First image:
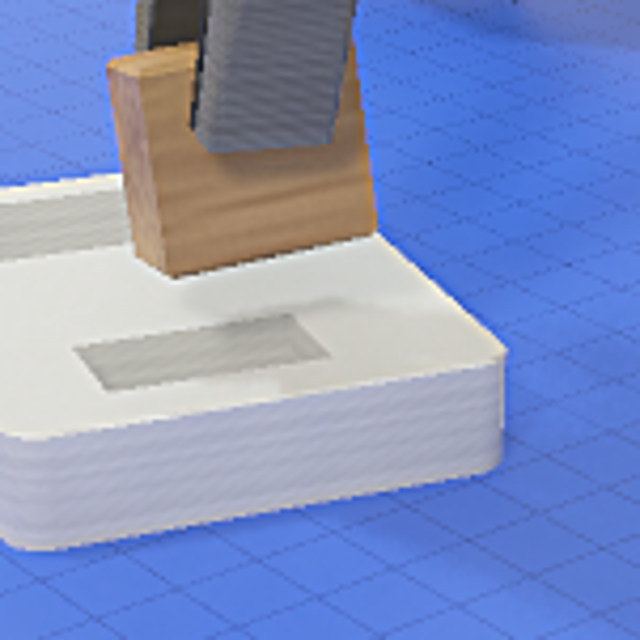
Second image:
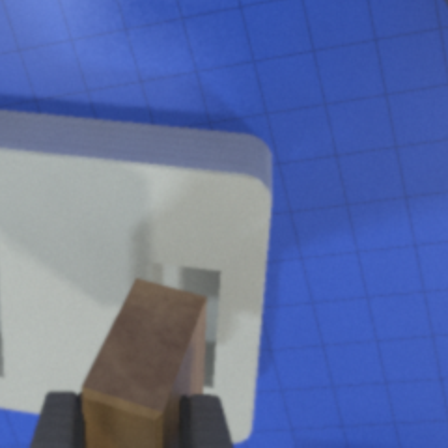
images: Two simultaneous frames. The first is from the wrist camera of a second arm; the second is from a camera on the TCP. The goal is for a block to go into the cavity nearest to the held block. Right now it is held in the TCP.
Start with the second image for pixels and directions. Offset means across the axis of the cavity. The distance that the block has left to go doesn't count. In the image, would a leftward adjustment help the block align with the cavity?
No
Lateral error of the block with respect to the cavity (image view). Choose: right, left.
Left
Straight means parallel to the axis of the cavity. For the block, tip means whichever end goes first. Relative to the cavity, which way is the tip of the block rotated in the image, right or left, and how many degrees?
Right, 10 degrees
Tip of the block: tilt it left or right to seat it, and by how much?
Left by 10°
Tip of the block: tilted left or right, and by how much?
Right by 10°
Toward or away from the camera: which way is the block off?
Toward the camera
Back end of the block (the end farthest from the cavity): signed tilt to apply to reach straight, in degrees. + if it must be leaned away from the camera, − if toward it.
-5°
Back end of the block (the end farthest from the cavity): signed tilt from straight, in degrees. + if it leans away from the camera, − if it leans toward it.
5°
